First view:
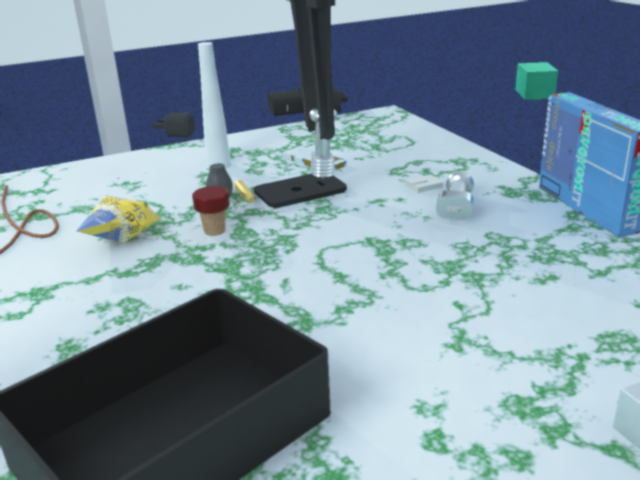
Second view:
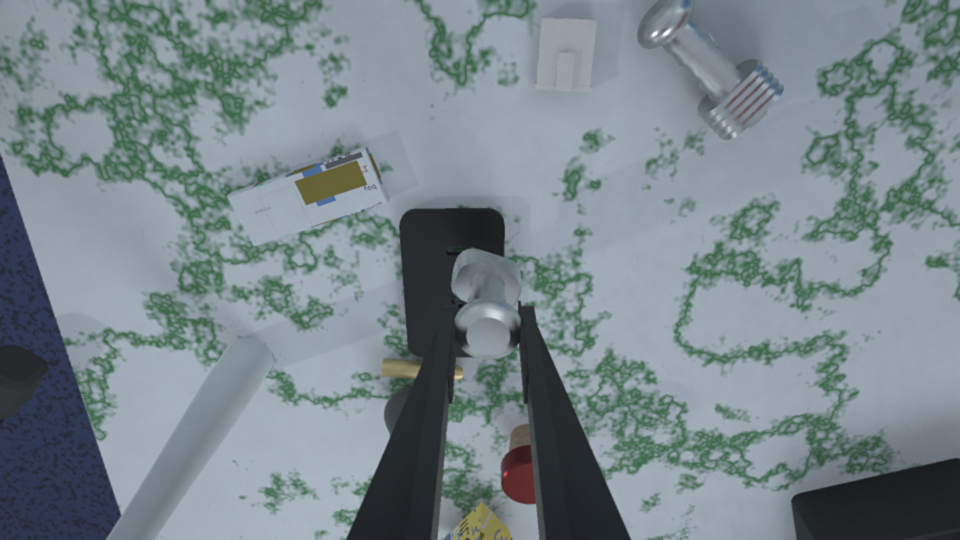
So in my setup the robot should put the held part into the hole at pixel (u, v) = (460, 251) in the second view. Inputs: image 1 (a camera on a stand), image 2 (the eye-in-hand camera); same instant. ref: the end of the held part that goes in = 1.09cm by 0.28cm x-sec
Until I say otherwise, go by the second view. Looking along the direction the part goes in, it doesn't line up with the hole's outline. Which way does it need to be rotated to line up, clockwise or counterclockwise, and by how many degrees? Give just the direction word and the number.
counterclockwise 19

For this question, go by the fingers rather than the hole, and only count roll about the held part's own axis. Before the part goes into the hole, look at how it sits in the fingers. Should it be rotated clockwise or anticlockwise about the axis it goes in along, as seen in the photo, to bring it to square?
It should be rotated anticlockwise.

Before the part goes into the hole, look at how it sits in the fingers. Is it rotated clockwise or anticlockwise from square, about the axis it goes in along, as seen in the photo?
It's rotated clockwise from square.

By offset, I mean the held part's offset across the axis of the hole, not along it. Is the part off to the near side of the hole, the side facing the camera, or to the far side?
far

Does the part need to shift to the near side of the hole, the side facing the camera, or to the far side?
near

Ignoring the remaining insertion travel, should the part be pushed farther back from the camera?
No.

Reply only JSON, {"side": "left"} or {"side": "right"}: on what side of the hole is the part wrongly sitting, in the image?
{"side": "right"}

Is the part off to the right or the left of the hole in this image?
The right

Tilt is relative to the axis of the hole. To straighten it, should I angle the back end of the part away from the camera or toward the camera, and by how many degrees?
Away from the camera, 3 degrees
